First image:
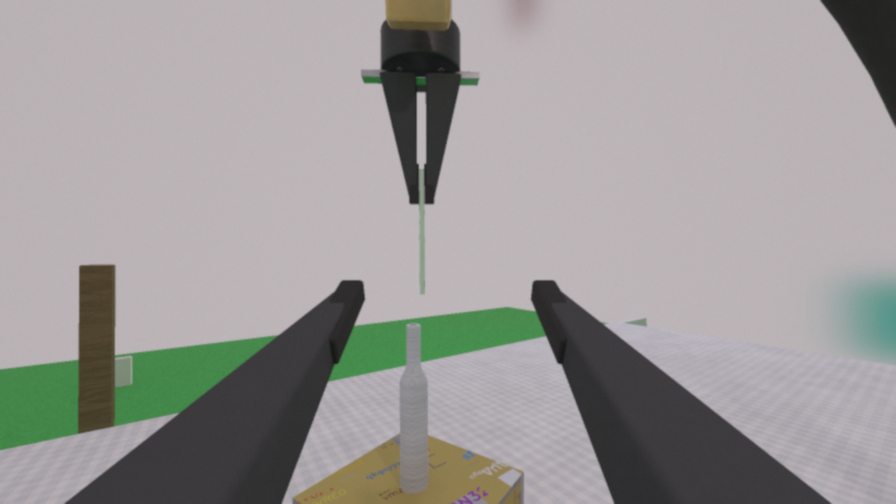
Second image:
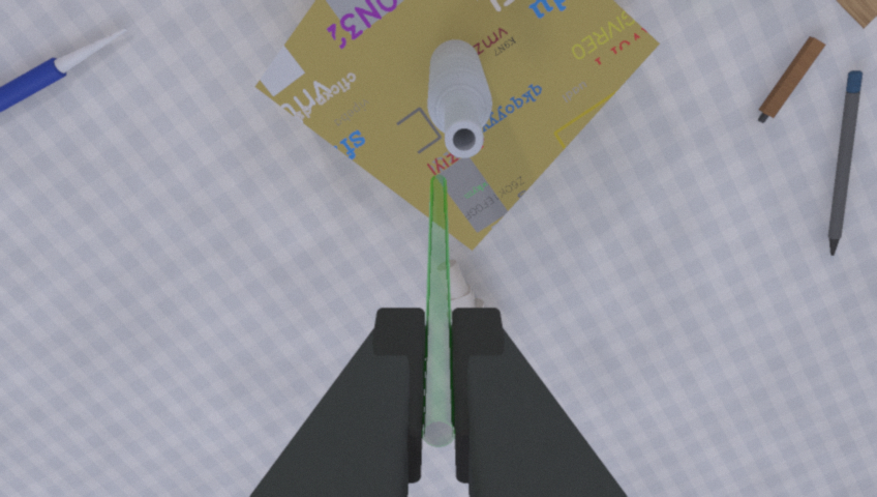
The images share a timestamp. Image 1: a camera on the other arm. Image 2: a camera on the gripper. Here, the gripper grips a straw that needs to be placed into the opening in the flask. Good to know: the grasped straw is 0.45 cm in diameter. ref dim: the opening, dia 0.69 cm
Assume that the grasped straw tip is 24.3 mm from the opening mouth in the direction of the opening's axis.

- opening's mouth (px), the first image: (413, 324)
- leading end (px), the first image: (422, 294)
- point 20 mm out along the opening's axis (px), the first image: (413, 300)
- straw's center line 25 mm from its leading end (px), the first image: (422, 264)
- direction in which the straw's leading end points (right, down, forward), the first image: [0.01, 1.00, -0.01]
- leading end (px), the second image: (438, 182)
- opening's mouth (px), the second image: (464, 139)
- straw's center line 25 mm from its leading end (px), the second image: (438, 216)
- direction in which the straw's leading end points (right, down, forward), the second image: [0.00, -0.40, 0.92]
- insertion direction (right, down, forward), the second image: [0.00, -0.40, 0.92]
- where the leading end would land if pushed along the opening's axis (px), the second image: (438, 156)
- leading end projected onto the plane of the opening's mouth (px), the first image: (422, 323)
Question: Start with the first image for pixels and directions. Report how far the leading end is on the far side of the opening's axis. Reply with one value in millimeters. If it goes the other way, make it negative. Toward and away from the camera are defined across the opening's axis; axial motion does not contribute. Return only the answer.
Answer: 4.9
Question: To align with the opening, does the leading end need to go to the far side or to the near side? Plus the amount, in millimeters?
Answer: 4.9 mm to the near side
